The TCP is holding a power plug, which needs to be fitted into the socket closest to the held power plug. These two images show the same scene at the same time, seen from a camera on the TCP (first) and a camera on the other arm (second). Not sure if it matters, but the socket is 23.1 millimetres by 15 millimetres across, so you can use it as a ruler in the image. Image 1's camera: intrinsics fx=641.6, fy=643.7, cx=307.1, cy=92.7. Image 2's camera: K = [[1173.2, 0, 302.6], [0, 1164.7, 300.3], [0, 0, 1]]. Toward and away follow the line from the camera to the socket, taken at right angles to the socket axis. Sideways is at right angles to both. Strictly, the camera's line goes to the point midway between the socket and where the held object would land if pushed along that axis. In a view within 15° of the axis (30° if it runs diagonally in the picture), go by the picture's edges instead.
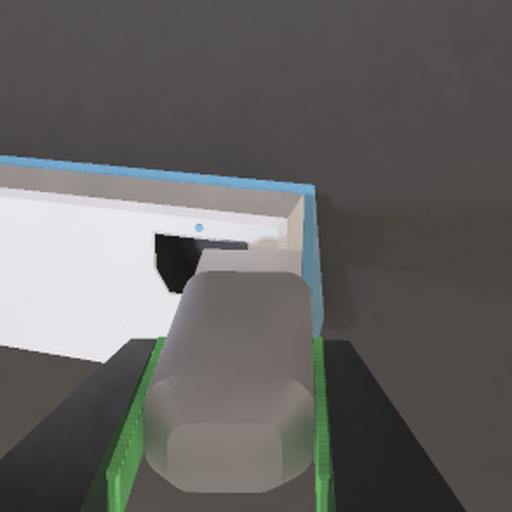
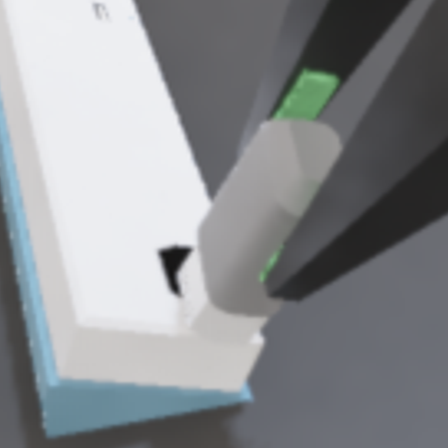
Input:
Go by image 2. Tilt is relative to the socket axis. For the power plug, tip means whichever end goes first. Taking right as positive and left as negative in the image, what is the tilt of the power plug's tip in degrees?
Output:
-7°

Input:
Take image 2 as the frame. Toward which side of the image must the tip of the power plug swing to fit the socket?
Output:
Right

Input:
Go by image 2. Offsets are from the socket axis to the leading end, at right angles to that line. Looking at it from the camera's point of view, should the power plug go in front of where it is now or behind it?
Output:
behind

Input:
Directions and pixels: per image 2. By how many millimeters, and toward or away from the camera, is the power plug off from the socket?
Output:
12.2 mm toward the camera.

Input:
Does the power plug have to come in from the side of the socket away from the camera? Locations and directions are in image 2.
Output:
No

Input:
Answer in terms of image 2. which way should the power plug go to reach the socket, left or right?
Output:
left

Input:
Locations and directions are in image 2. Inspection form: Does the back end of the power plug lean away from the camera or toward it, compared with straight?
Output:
The back end leans 12° toward the camera.

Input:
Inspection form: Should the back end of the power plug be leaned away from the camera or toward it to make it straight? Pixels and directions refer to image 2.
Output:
The back end should be leaned 12° away from the camera.

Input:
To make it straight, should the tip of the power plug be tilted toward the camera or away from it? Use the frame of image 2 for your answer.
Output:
The tip should be tilted 12° toward the camera.
